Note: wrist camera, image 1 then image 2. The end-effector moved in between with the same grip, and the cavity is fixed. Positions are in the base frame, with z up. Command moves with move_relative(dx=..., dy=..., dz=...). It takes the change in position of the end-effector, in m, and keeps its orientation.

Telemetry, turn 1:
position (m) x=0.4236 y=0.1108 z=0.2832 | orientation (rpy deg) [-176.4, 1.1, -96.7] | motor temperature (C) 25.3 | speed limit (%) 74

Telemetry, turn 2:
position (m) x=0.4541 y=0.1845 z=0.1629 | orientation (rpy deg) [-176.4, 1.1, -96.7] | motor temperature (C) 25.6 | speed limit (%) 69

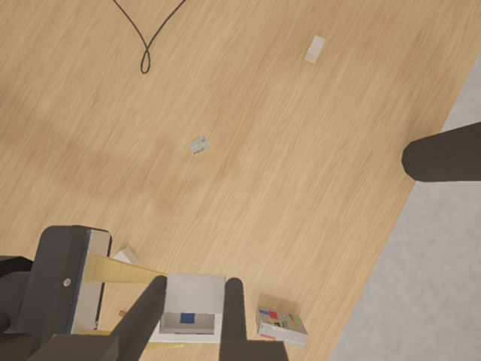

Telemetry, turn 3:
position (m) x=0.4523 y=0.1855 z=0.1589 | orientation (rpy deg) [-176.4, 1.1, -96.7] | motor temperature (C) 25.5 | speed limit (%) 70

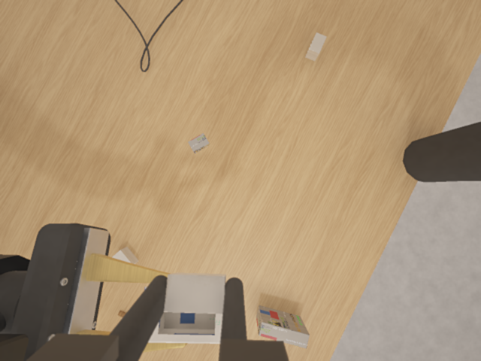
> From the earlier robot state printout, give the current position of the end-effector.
x=0.4523 y=0.1855 z=0.1589
